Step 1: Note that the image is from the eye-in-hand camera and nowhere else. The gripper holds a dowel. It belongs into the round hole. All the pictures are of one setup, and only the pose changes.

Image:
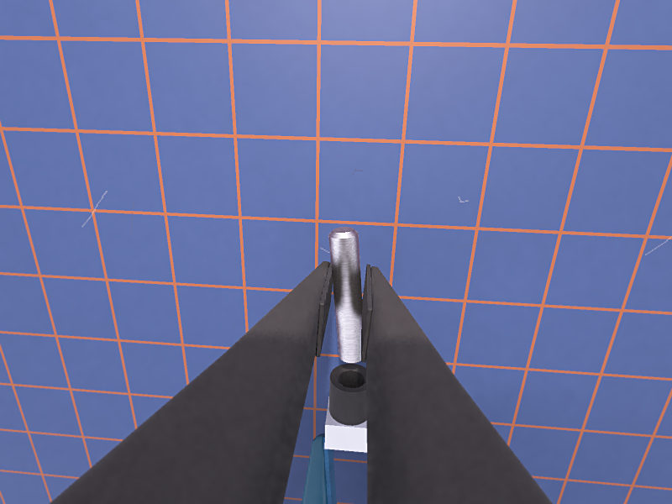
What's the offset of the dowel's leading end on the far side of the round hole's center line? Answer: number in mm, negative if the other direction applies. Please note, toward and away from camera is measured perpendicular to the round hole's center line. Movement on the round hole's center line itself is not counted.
-2

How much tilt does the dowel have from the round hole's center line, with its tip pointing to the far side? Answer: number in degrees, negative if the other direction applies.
1

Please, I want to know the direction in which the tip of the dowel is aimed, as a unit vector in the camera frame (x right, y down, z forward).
[0.08, 0.94, 0.33]

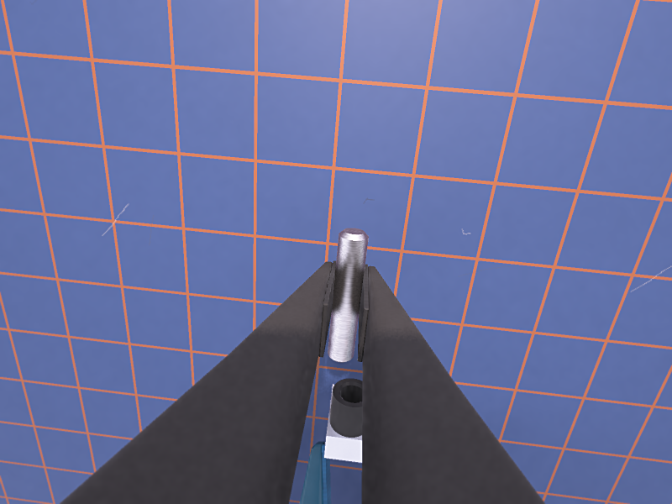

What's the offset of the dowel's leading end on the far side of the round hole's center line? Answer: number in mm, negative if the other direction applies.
-6

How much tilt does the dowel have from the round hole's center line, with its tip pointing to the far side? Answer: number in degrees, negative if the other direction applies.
2

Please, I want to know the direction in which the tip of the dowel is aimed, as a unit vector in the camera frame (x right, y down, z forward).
[-0.09, 0.93, 0.37]

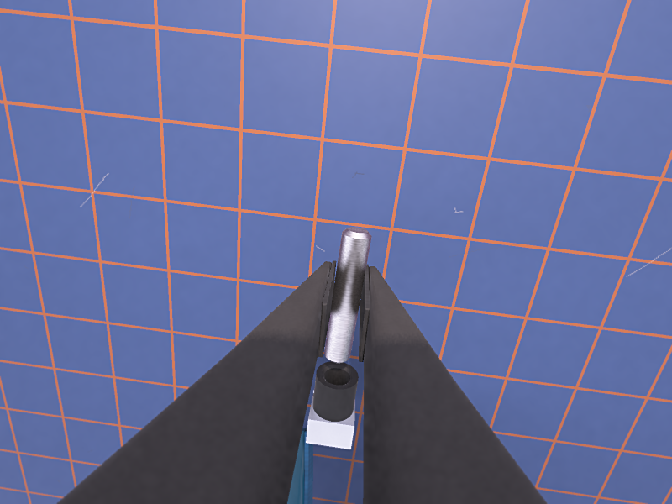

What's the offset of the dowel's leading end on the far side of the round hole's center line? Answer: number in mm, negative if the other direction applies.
-4

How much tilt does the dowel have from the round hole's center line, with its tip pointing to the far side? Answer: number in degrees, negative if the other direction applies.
0

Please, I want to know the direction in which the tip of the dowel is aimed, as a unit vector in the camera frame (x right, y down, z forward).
[-0.14, 0.94, 0.33]

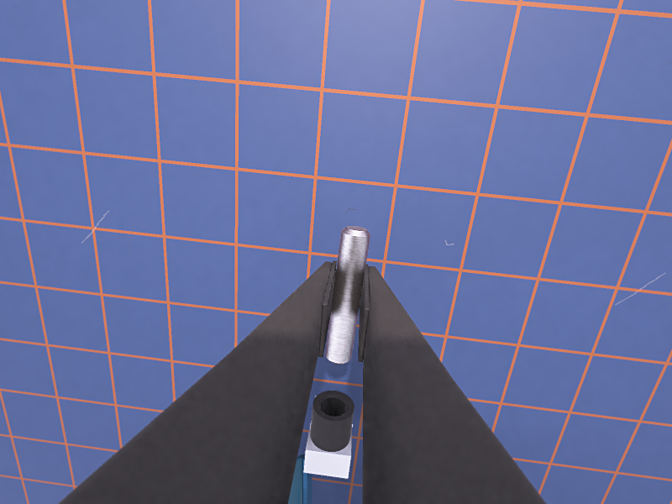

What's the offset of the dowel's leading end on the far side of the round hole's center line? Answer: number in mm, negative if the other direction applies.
-4

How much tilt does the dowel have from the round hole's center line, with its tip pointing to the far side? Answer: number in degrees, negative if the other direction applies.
-2

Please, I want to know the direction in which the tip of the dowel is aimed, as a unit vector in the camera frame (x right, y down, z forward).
[-0.12, 0.95, 0.28]

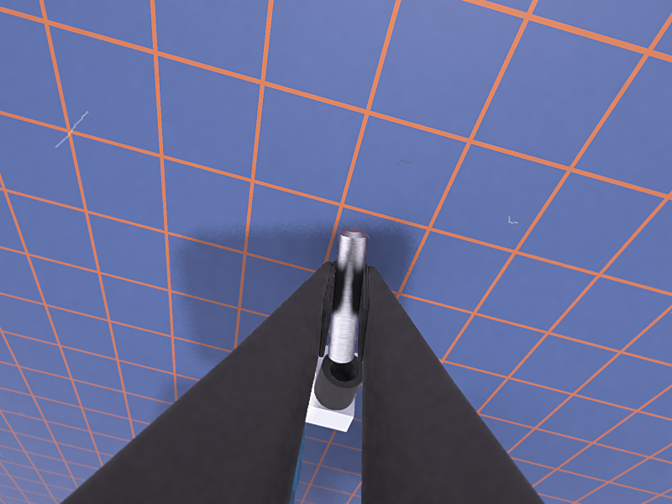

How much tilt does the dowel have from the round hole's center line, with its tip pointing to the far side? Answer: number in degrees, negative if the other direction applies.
-14

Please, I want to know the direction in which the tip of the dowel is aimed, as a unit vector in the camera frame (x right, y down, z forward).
[-0.08, 0.94, 0.32]

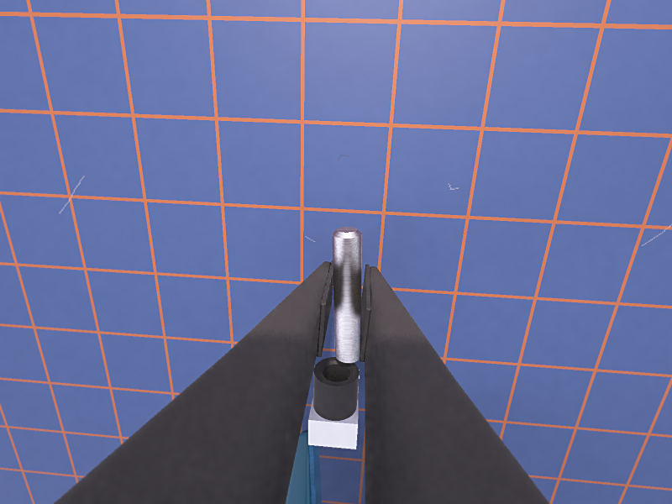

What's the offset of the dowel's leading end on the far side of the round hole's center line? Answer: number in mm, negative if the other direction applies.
2

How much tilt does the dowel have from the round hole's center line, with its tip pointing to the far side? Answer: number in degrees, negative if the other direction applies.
0

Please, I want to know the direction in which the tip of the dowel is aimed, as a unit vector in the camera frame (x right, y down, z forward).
[0.02, 0.94, 0.33]

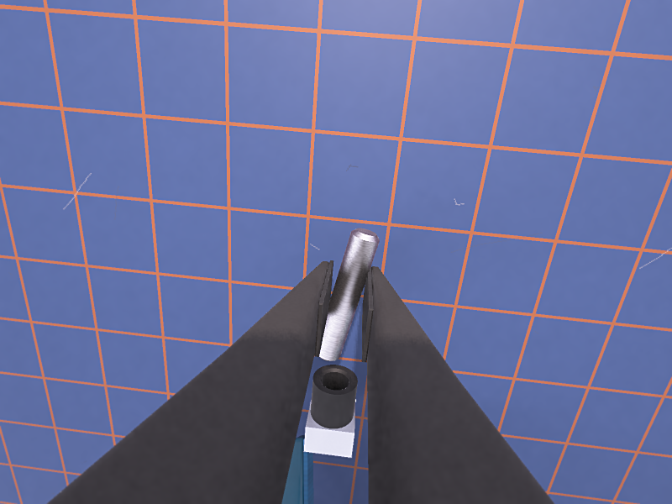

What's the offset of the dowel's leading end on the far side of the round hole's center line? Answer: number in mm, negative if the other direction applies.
2

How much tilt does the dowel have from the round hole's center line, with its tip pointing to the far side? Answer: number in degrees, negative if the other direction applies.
0

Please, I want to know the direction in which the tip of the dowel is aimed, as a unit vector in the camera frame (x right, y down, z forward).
[-0.27, 0.91, 0.33]

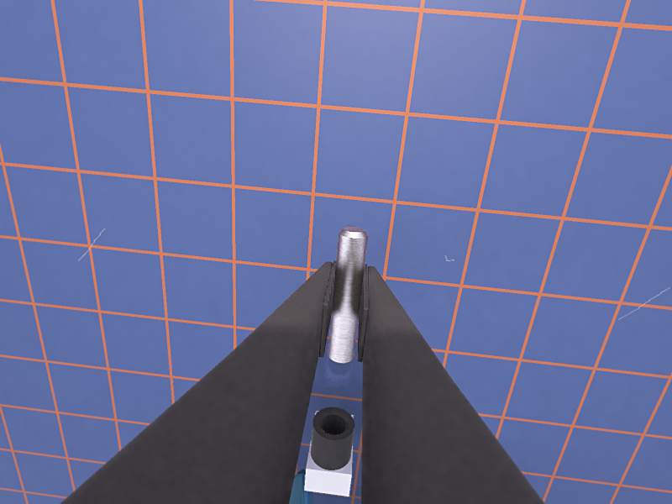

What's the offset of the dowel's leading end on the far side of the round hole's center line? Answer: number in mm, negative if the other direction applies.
0

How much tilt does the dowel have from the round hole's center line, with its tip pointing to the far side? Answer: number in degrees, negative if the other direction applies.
0

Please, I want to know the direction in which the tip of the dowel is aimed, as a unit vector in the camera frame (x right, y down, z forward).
[-0.08, 0.94, 0.32]
